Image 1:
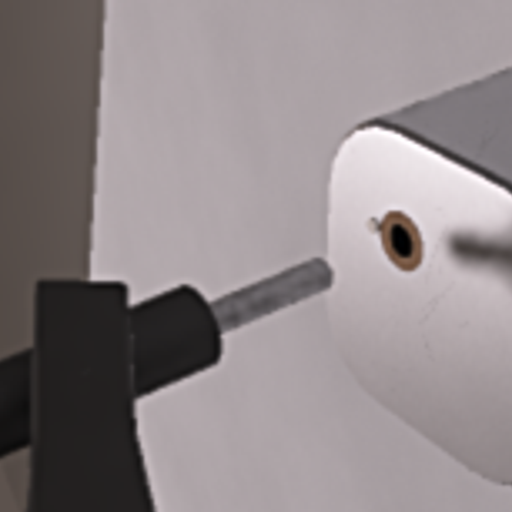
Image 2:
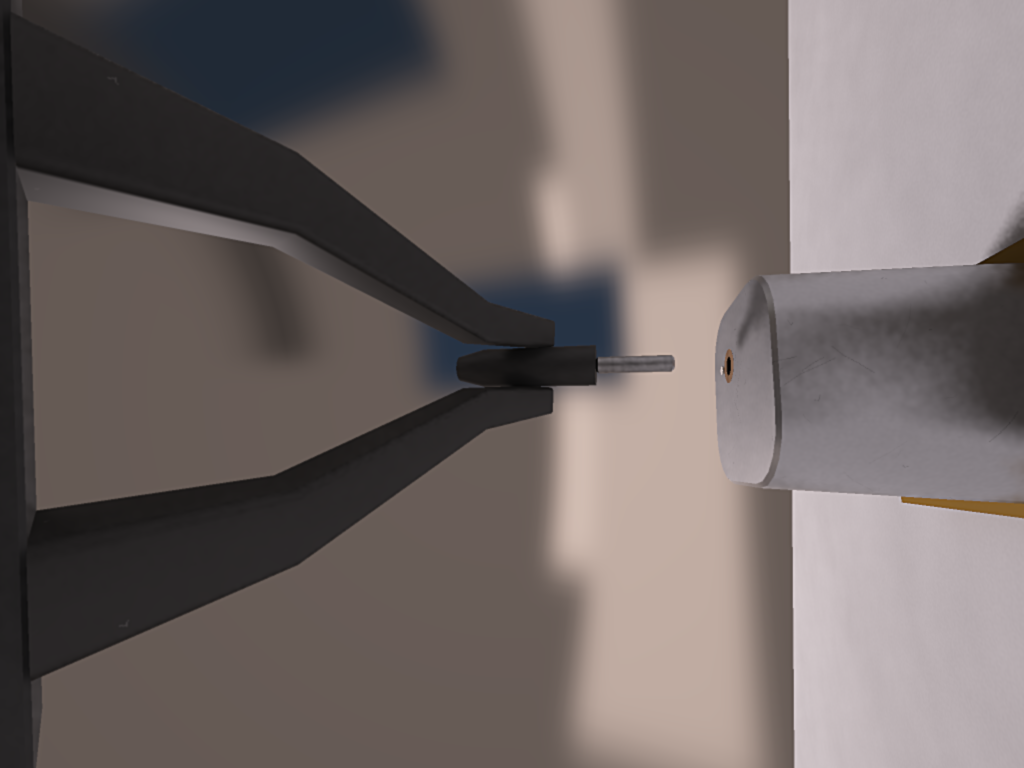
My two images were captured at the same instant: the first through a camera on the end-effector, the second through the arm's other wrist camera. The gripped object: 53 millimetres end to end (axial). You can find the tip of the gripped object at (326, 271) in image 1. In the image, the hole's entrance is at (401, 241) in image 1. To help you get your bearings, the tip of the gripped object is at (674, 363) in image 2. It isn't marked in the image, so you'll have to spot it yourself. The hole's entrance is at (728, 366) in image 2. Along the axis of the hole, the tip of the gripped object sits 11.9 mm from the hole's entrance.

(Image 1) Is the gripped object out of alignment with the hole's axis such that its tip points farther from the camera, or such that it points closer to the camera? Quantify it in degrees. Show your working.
If it were straight, the gripped object would be seen about 57° from end-on
It's seen about 59° from end-on
Its back end leans 59 - 57 = 2° farther from the camera, so its tip points closer to the camera
Final answer: 2 degrees closer
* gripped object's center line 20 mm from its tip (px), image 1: (182, 331)
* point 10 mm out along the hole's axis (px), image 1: (335, 268)
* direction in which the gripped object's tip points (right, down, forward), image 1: [0.88, -0.38, 0.29]
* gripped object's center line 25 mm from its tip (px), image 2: (567, 366)
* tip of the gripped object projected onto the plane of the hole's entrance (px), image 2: (729, 362)
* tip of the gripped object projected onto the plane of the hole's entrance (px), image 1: (405, 239)
